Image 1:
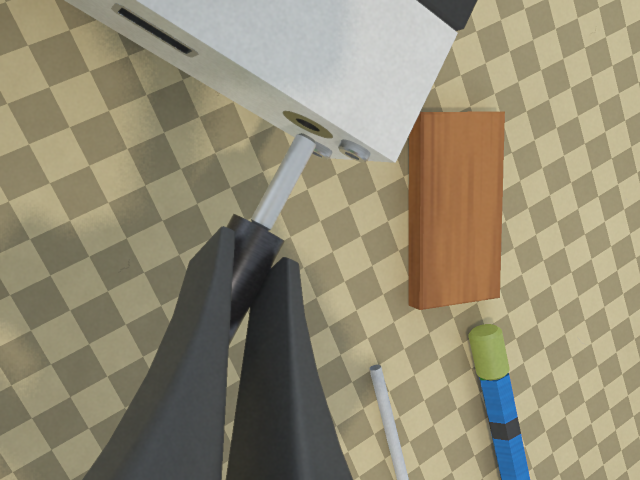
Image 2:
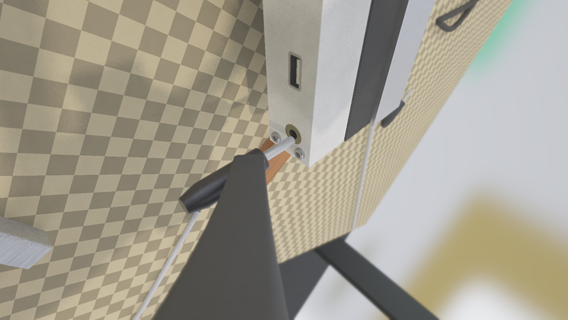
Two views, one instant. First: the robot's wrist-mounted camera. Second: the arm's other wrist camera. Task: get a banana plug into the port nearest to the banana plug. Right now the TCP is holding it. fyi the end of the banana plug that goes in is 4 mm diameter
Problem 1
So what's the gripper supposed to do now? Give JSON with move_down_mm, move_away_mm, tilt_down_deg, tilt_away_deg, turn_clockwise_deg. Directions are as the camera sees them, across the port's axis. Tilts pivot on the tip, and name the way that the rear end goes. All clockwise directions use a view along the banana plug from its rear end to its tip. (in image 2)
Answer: {"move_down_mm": -1.8, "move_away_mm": 1.2, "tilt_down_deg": 2, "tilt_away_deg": 1, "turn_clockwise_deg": 0}
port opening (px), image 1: (307, 124)
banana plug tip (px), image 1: (307, 137)
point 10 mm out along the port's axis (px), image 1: (283, 174)
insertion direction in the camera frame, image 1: [0.43, -0.90, 0.06]
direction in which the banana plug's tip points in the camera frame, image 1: [0.47, -0.88, 0.06]
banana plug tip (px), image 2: (292, 139)
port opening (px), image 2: (293, 134)
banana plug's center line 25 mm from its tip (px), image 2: (247, 167)
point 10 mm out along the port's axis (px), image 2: (276, 145)
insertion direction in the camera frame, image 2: [0.72, -0.51, 0.47]
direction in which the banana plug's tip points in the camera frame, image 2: [0.73, -0.47, 0.49]
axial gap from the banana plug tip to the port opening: 2 mm
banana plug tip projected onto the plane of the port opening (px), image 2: (296, 137)
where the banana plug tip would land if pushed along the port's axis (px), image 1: (313, 125)

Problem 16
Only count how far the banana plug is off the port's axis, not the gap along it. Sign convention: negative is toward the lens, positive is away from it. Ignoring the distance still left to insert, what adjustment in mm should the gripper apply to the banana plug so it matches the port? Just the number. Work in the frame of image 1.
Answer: 2
